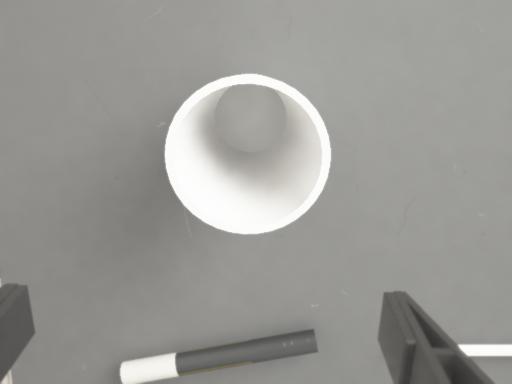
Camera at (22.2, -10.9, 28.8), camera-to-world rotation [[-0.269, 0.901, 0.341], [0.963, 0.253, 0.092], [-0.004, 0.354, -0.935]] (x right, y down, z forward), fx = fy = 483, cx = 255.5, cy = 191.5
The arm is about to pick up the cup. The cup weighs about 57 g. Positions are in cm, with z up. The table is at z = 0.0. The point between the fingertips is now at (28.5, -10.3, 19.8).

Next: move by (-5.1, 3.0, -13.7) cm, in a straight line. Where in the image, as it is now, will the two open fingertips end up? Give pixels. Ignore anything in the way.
(242, 59) and (410, 63)

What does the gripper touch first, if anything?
The cup
